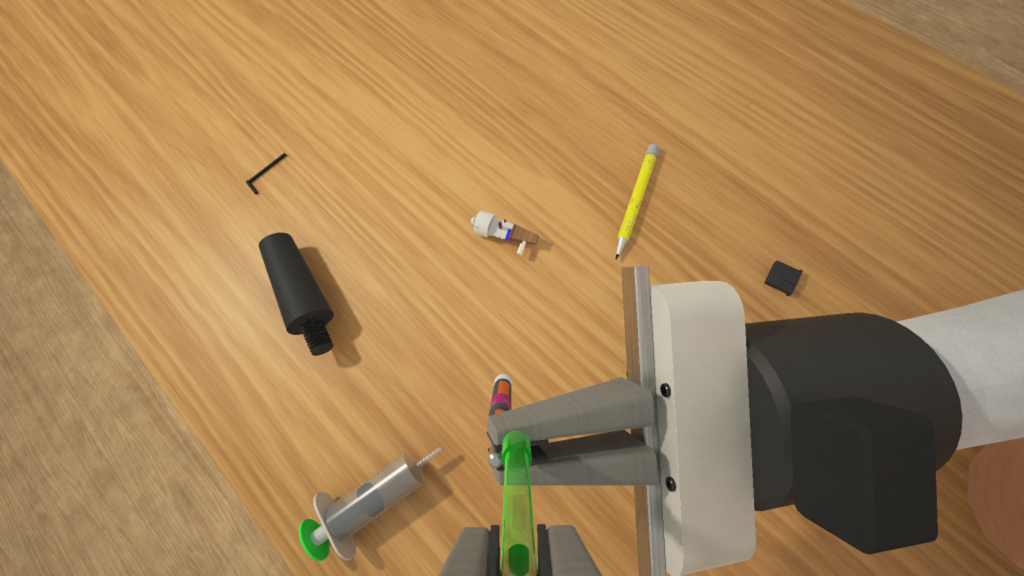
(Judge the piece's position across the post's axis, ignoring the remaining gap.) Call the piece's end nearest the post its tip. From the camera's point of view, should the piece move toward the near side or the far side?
Toward the far side.

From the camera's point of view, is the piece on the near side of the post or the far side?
The near side.

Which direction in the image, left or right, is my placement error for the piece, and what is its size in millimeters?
Right, 6.7 mm

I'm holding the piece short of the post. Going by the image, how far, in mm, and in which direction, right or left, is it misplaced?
6.7 mm, right
